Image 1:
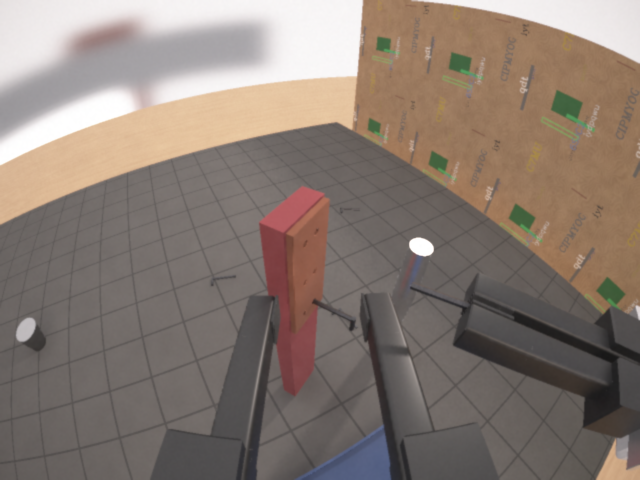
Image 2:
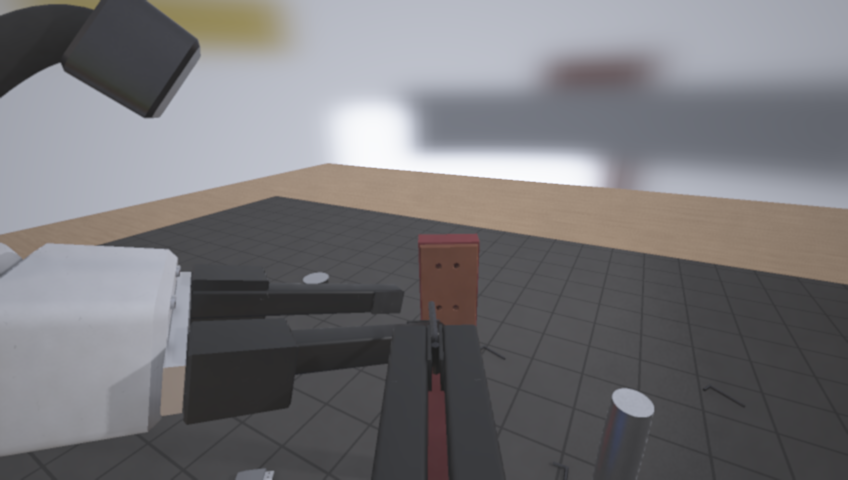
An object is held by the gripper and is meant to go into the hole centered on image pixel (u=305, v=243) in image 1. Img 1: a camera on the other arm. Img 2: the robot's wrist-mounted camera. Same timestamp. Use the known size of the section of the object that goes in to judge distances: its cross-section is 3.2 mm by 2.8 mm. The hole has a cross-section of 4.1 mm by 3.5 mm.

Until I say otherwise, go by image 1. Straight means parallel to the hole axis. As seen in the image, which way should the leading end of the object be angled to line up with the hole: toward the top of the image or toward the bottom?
top
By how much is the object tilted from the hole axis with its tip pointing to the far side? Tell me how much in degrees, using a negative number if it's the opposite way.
-2
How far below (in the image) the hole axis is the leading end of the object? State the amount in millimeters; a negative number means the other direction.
-1.0
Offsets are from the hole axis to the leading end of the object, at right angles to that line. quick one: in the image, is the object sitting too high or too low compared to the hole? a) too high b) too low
a
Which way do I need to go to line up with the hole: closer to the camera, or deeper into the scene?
Deeper into the scene.
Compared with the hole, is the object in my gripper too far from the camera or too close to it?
It's too close to the camera.
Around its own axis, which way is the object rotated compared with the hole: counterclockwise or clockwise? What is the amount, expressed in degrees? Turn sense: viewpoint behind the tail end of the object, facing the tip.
Unclear from this view: probably between 34° clockwise and 10° counterclockwise. I'd look again from closer, or from another side.
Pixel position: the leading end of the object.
(410,285)
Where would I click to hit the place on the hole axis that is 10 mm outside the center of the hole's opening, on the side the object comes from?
(324,251)
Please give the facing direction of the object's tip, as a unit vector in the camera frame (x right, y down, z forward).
[-0.89, -0.33, 0.33]
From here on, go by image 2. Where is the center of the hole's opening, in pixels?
(438,266)
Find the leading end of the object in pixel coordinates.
(431,303)
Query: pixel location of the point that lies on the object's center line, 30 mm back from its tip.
(435,345)
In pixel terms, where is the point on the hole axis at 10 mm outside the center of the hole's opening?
(439,273)
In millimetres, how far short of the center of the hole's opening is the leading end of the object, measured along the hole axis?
51.8 mm
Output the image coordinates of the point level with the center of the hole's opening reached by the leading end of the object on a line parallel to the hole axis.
(431,256)
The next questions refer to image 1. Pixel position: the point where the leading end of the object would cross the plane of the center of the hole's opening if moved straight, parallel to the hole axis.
(300,239)
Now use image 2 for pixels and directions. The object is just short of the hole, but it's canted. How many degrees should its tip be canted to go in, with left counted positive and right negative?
-2°
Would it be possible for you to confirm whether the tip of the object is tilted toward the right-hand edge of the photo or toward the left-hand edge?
It is tilted toward the left-hand edge.
